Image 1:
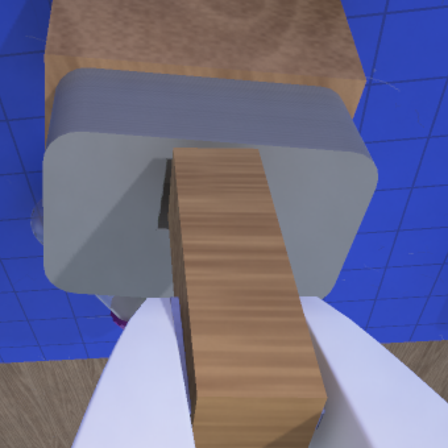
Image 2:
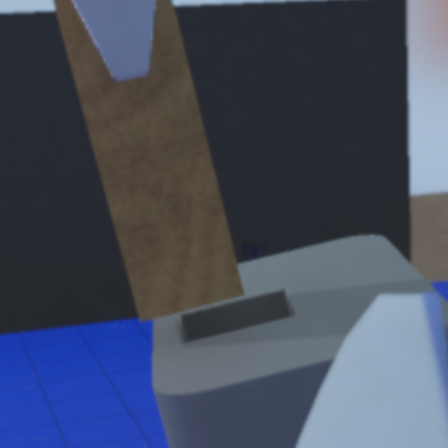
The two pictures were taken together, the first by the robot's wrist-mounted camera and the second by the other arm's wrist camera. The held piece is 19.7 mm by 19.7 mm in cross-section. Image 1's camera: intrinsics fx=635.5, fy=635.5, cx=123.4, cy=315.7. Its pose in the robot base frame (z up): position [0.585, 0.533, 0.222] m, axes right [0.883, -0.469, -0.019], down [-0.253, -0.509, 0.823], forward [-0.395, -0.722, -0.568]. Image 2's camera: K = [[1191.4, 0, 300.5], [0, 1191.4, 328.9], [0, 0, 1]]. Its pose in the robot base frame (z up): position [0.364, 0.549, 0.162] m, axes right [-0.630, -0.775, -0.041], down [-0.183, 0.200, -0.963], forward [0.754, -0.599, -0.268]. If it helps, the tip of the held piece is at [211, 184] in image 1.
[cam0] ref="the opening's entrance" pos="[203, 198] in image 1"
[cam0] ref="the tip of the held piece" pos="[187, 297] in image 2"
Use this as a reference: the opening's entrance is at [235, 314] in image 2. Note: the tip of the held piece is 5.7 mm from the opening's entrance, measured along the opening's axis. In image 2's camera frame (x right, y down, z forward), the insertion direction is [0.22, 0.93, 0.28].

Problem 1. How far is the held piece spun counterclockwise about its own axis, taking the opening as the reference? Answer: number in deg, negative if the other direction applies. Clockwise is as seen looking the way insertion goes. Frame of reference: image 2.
4
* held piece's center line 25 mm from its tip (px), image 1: [221, 249]
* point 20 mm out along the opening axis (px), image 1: [210, 247]
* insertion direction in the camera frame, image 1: [0.00, -0.71, 0.71]
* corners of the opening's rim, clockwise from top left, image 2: [181, 314], [283, 288], [295, 315], [183, 342]
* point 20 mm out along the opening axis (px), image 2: [211, 215]
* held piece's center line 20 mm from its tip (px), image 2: [161, 196]
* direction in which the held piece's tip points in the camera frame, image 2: [0.22, 0.93, 0.28]
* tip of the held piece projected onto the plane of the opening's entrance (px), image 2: [195, 324]
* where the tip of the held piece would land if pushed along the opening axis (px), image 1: [208, 171]
